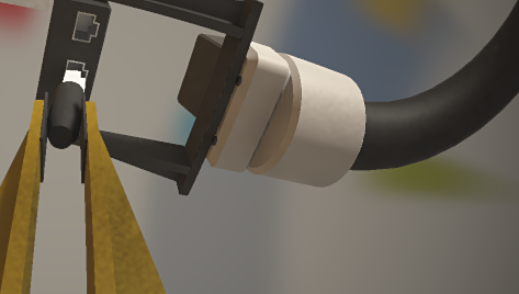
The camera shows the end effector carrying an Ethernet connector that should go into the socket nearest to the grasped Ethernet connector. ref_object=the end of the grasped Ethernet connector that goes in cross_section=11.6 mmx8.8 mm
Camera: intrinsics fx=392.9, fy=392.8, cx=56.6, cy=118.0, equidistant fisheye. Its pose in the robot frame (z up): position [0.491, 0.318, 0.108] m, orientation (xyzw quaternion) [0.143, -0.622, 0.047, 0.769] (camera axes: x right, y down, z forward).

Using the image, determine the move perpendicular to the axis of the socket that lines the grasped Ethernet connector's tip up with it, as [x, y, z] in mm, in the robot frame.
[1.2, -1.2, -0.1]
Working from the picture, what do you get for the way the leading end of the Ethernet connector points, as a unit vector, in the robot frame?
[-0.67, -0.71, 0.21]
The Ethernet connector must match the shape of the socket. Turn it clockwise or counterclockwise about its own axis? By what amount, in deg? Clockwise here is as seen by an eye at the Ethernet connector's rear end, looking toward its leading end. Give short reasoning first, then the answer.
Across its leading end, its midline runs from (63, 81) to (82, 82)
Matched to the socket, that would run from (63, 80) to (82, 84)
So it's rolled about 10° counterclockwise
Answer: clockwise, 10°
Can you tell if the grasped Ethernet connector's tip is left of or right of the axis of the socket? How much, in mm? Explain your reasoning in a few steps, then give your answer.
Leading end at (73, 82), socket at (73, 74)
Gap along the axis ≈ 5.1 mm
Pushed straight in, it lands at (72, 77)
Its miss has a component of 0.8 px left
Scale that way ≈ 2.13 px/mm
Offset = 0.8 / 2.13 = 0.4 mm
Answer: left, 0.4 mm
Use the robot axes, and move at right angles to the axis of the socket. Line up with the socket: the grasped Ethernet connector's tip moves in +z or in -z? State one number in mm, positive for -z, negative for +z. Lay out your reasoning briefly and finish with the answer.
Move right ≈ 0.4 mm, along [0.28, -0.13, 0.95]
Move away from the camera ≈ -1.7 mm, along [-0.66, 0.70, 0.29]
z: 0.4 × 0.95 + -1.7 × 0.29 = -0.1 mm
Answer: 0.1
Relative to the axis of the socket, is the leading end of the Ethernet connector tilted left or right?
right
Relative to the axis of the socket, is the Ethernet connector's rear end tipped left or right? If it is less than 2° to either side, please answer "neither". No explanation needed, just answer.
left
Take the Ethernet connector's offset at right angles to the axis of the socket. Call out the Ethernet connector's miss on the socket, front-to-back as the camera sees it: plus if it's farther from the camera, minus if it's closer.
+1.7 mm
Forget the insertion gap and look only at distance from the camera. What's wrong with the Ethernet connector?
Too far from the camera.
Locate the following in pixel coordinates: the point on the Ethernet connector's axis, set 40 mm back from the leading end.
(63, 125)
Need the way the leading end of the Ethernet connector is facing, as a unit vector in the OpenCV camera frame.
[0.13, -0.48, 0.87]
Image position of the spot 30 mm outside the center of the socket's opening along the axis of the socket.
(74, 103)
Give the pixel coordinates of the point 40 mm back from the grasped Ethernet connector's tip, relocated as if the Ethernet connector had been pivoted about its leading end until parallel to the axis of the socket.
(74, 125)
